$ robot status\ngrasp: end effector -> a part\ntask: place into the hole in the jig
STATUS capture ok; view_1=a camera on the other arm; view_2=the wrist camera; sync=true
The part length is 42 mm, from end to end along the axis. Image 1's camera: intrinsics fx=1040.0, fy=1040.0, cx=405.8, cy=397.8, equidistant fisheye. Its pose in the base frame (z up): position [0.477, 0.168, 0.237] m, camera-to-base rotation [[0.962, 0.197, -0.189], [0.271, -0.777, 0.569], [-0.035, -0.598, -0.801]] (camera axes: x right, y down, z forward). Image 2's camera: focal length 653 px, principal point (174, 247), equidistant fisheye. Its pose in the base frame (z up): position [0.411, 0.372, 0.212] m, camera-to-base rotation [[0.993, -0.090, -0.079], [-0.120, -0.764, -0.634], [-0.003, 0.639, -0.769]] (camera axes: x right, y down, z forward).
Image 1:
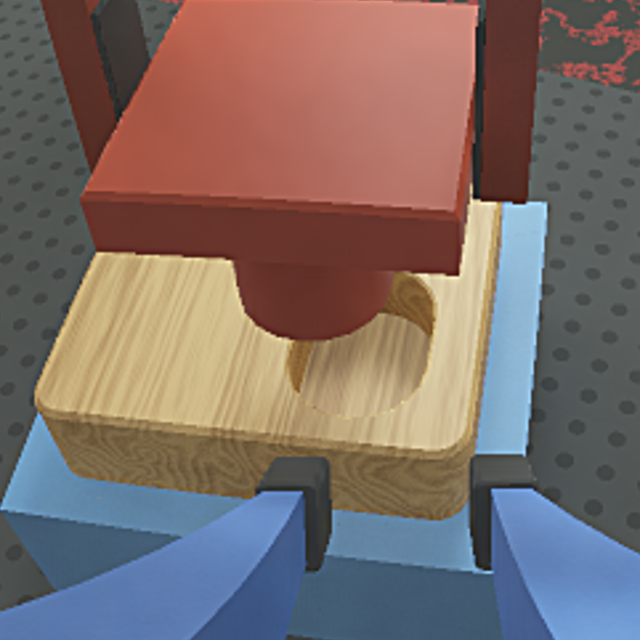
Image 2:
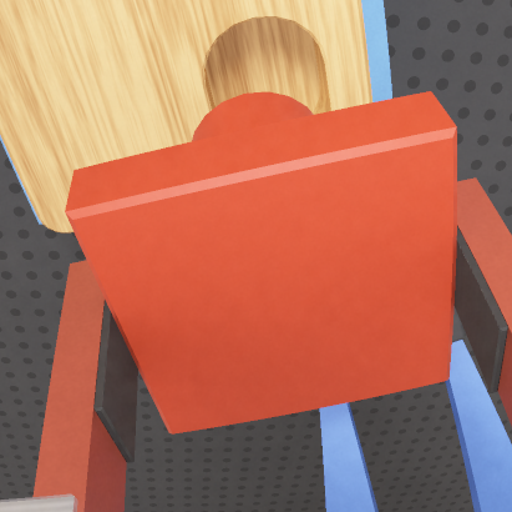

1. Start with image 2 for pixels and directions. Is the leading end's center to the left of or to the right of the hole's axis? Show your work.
Leading end at (263, 174), hole at (270, 98)
Gap along the axis ≈ 25.3 mm
Pushed straight in, it lands at (252, 118)
Its miss has a component of 22.2 px left
Scale that way ≈ 4.1 px/mm
Offset = 22.2 / 4.1 = 5.4 mm
So: Left
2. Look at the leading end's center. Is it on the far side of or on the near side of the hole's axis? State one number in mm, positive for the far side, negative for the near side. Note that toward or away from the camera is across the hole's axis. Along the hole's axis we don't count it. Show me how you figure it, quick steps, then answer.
Image 2: leading end at (263, 174), hole at (270, 98)
Image 1: leading end at (321, 263), hole at (362, 335)
Let g be the gap along the axis, d the offset away from image 2's camera, and s the offset to the right in image 2
s ≈ -5.4 mm
In image 2 it looks 15.3 mm out along the axis: 0.47 g + 0.88 d + 0.03 s = 15.3
In image 1 it looks 14.3 mm out along the axis: 0.65 g - 0.74 d - 0.17 s = 14.3
Solving: g = 25.2 mm, d = 4.1 mm
So: 4.1
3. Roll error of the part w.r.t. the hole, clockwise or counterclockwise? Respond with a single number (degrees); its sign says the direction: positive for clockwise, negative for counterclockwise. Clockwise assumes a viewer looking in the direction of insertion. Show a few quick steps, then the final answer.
Across its leading end, its midline runs from (204, 187) to (322, 162)
Matched to the hole, that would run from (203, 187) to (322, 162)
So it's rolled about 1° counterclockwise
So: -1
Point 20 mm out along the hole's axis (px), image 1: (355, 269)
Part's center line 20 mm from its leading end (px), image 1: (312, 184)
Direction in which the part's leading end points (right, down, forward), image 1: [0.03, 0.60, 0.80]
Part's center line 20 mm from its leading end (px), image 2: (275, 233)
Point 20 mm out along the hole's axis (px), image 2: (281, 140)
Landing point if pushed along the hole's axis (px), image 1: (333, 348)
